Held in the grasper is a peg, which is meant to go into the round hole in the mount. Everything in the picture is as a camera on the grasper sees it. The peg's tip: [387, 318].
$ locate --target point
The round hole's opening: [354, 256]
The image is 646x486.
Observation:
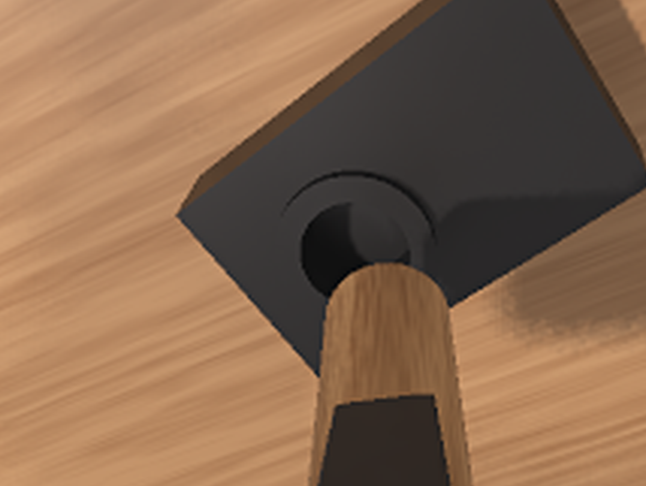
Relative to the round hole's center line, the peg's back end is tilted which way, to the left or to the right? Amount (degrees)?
4.0° right
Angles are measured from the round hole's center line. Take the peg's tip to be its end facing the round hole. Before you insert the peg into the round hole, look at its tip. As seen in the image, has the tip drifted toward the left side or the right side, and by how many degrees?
The left side, 4.0 degrees
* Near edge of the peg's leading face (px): [397, 269]
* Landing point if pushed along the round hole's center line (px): [398, 252]
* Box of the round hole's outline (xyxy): [299, 202, 410, 306]
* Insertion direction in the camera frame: [0.09, -0.63, 0.77]
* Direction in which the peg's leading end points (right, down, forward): [0.01, -0.58, 0.82]
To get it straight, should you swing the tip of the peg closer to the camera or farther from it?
closer
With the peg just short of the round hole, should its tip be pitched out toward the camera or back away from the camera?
Out toward the camera
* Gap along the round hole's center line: 30 mm
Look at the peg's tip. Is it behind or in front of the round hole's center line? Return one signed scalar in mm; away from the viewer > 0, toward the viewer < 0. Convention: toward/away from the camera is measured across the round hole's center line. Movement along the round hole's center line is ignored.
-3
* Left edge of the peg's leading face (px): [335, 309]
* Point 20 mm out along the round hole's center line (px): [344, 299]
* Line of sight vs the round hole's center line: 25.7°
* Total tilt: 6.1°
